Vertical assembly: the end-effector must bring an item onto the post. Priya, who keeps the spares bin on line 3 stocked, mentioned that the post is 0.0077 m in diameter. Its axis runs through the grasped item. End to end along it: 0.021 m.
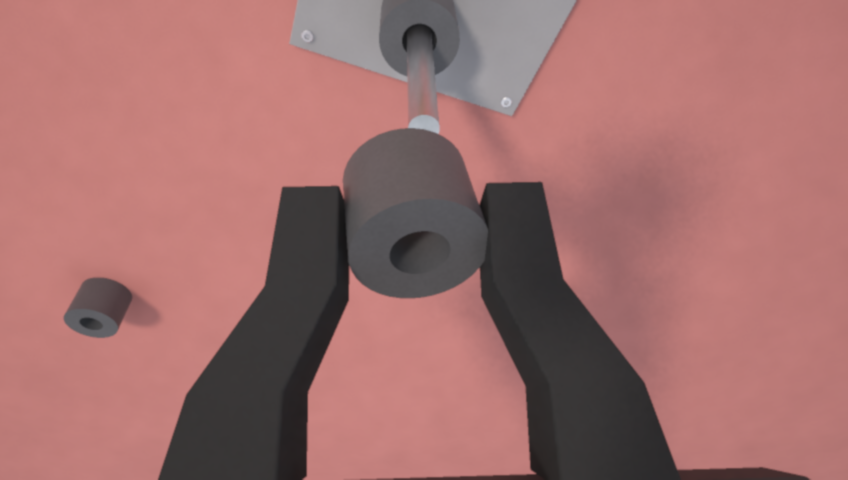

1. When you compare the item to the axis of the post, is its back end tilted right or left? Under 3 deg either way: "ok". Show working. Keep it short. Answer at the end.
Leading end at (404, 180)
20 mm back along its center line: (419, 250)
If it were straight, that would be at (405, 251)
The difference has a component of 14.5 px right
At about 5.67 px/mm, that's 14.5 / 5.67 = 2.6 mm
Its back end leans asin(2.6 / 20) = 7° that way, so its leading end points left
Final answer: right
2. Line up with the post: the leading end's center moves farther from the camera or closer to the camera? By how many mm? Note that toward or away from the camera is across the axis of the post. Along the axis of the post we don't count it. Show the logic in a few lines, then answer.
Leading end at (404, 180), post at (423, 128)
Gap along the axis ≈ 25.5 mm
Pushed straight on, it lands at (404, 112)
Its miss has a component of 16.6 px closer to the camera
Scale that way ≈ 3.6 px/mm
Offset = 16.6 / 3.6 = 4.6 mm
Final answer: farther, 4.6 mm
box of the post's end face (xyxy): [408, 114, 439, 141]
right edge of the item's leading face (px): (465, 173)
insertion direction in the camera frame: [-0.03, -0.71, 0.70]
